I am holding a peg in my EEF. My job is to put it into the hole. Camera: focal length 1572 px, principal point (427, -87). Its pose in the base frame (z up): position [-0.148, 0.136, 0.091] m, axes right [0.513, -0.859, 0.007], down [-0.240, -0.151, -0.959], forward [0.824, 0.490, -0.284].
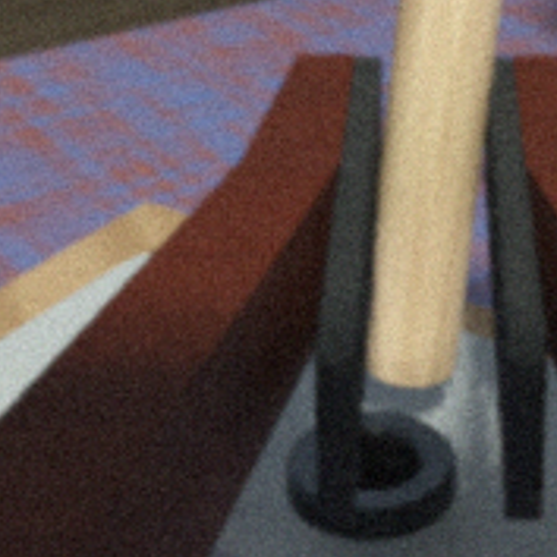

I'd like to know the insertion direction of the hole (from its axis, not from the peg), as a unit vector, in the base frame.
[0.00, 0.00, -1.00]
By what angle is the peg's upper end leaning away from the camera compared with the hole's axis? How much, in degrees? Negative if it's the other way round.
0
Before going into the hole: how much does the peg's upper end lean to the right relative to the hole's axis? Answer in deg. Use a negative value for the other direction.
6
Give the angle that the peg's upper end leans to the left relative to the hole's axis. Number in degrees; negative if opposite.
-6
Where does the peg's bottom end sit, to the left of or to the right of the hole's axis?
Right
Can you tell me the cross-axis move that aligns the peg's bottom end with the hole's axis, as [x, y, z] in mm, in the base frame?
[-0.2, 3.0, 0.0]
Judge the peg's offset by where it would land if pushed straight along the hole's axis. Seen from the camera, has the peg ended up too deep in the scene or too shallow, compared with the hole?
Too shallow
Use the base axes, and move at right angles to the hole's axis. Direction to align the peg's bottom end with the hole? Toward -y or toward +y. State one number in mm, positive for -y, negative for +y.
-3.0
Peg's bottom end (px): (408, 359)
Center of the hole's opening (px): (371, 456)
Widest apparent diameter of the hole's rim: 97 px
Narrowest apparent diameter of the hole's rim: 59 px
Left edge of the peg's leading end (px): (360, 355)
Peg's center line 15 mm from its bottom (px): (430, 166)
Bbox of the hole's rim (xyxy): [323, 427, 420, 487]
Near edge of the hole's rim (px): (371, 487)
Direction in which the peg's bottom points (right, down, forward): [-0.10, 0.95, 0.28]
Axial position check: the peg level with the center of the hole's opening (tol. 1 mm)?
No
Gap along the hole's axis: 9.0 mm
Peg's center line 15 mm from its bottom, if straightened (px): (409, 166)
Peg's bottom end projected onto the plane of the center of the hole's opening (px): (408, 468)
